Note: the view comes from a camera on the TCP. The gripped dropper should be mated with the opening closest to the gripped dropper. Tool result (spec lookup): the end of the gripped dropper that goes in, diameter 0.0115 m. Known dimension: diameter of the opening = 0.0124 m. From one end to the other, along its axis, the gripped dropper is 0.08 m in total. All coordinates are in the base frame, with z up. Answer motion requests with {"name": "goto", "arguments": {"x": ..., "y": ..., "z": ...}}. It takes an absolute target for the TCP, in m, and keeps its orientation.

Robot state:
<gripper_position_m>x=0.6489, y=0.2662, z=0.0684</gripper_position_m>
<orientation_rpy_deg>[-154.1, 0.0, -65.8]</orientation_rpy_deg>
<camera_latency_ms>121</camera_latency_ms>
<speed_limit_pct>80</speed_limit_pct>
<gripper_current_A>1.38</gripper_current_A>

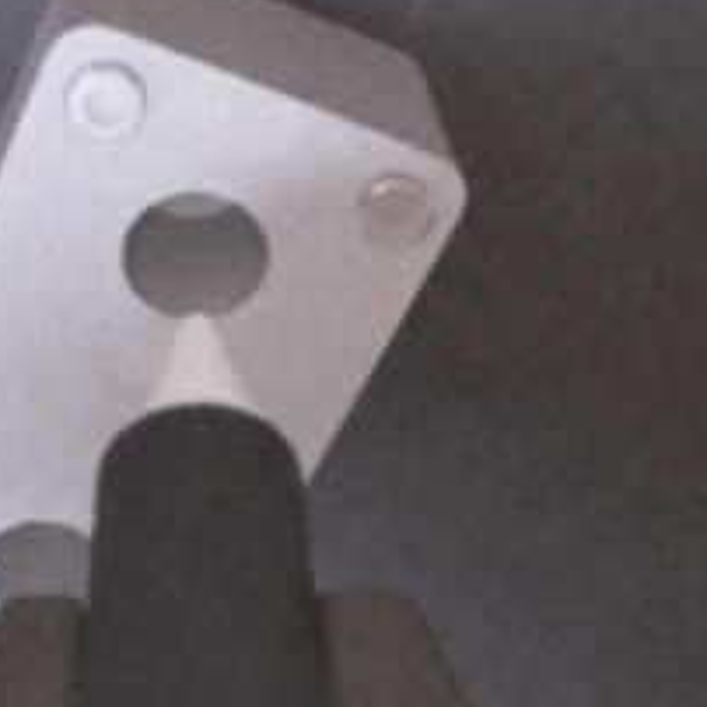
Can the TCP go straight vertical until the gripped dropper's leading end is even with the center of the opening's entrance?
{"name": "goto", "arguments": {"x": 0.6489, "y": 0.2662, "z": 0.0568}}
